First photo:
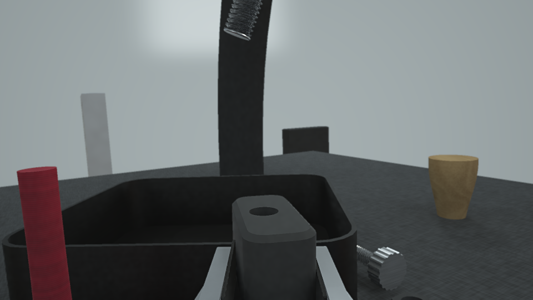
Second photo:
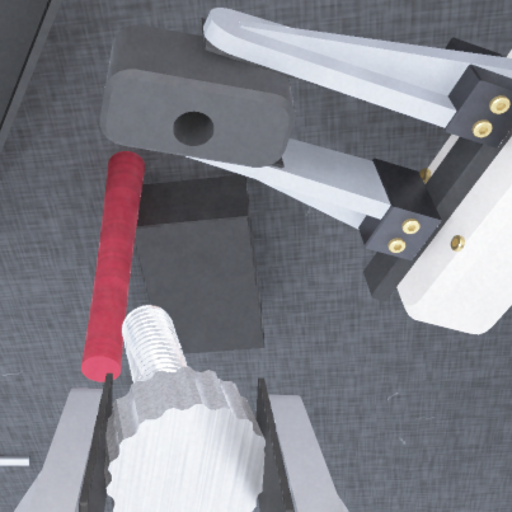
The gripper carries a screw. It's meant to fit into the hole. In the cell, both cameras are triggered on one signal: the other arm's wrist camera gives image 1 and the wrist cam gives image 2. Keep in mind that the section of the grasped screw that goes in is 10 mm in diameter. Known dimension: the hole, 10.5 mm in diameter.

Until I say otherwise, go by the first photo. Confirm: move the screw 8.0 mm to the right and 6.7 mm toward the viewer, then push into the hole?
No. Swing the screw's back end 21° to the left and 5° away from the viewer, pivoting on its tip. Then make that move, and guide it straight in.
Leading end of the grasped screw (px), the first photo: (236,35)
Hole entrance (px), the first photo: (263,211)
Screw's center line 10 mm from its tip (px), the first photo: (246,6)
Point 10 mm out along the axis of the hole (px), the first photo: (263,183)
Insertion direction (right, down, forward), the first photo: [0.02, 0.99, 0.12]
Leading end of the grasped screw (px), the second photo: (146,326)
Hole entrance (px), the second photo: (193,129)
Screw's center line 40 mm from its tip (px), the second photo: (185,460)
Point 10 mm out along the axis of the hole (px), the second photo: (193,151)
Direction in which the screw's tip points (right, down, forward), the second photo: [-0.16, -0.31, 0.94]
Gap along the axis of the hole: 61.4 mm
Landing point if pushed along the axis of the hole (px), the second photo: (158,146)
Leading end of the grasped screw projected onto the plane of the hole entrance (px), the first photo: (241,206)
